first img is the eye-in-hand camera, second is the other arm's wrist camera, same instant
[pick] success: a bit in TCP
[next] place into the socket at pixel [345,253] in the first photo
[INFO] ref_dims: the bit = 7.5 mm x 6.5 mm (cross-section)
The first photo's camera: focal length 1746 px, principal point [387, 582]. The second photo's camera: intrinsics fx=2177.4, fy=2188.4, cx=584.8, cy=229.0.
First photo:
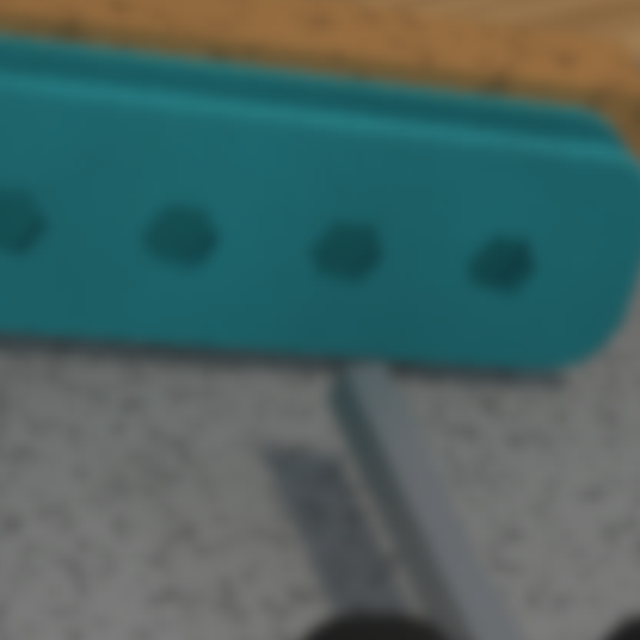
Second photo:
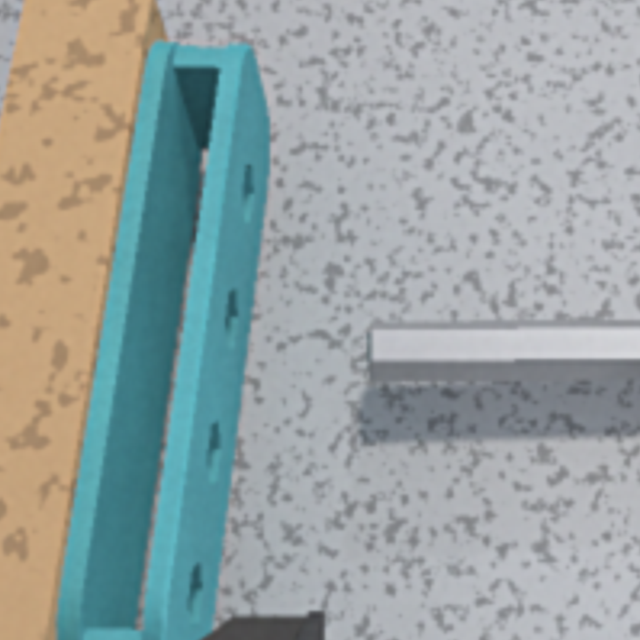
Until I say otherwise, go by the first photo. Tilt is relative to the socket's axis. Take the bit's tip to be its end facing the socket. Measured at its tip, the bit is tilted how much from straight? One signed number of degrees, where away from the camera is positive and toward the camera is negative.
-3°
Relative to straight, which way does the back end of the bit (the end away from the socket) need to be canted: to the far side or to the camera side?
Camera side
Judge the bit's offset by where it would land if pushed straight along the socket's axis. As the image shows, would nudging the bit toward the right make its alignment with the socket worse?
No
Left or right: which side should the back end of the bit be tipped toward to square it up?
Left
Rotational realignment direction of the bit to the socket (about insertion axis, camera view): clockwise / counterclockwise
clockwise
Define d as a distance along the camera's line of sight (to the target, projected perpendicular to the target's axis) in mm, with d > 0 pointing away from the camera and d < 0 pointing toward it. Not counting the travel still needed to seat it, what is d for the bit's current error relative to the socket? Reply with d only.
4.7
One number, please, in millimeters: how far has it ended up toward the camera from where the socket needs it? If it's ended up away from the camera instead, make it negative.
-4.7 mm
